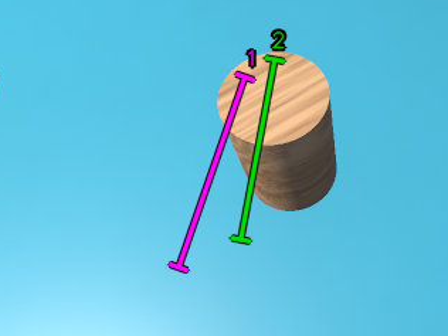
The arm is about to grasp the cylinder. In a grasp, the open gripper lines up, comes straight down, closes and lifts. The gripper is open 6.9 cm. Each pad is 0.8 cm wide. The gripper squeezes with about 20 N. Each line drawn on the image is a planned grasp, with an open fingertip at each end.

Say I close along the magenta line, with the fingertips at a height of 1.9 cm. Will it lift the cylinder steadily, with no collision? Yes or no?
No
